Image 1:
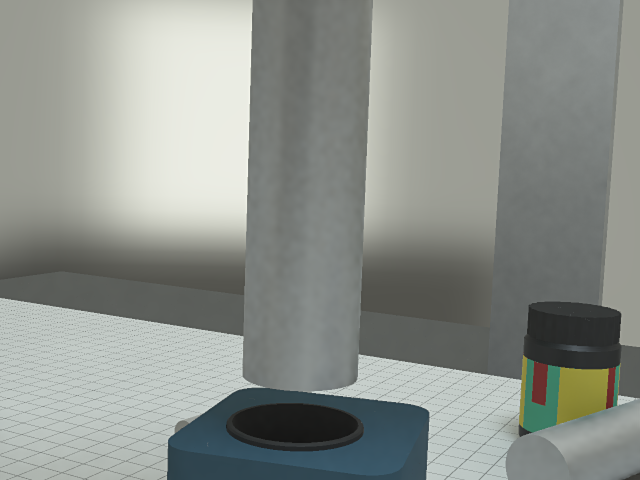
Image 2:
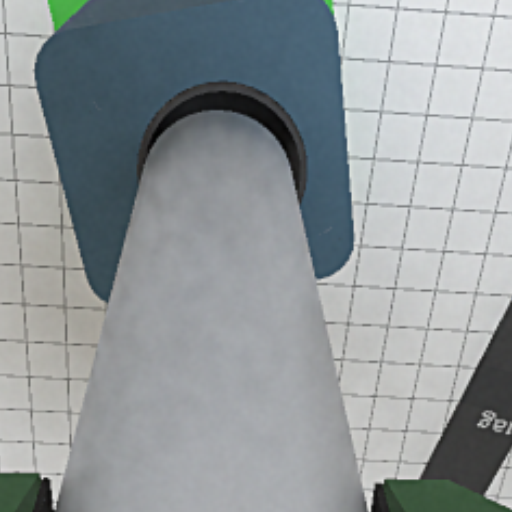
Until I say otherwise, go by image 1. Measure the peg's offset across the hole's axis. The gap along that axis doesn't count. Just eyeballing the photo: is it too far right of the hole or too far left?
It's too far right.
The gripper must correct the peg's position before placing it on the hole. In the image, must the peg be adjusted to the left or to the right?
To the left
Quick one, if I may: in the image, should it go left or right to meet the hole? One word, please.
left
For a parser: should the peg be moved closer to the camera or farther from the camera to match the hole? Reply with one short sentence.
It should be moved closer to the camera.
